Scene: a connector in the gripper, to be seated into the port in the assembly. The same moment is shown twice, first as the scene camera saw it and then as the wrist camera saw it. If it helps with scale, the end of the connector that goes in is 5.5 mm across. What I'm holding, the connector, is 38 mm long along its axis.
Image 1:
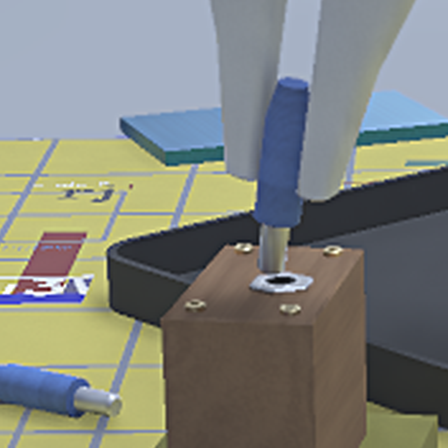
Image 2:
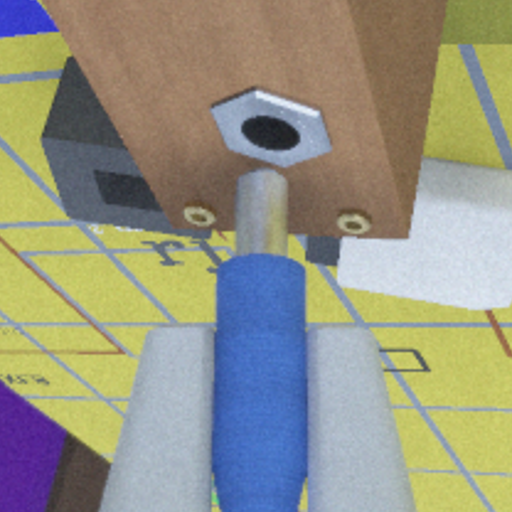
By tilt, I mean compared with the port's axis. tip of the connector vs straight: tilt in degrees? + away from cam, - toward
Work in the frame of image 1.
+7.0°
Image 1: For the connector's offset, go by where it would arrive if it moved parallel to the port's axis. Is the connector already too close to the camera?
Yes
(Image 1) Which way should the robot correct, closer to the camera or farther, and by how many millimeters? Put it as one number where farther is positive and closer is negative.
+3.4 mm
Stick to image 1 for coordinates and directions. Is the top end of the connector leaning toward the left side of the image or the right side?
Right side
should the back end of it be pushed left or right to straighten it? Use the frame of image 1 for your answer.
left
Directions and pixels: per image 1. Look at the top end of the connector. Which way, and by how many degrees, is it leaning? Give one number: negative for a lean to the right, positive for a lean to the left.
-8.4°
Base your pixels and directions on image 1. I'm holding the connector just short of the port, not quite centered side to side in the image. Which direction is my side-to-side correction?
Rightward.
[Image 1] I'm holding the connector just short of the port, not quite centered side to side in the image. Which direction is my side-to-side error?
Leftward.
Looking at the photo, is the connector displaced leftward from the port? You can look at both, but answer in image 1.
Yes
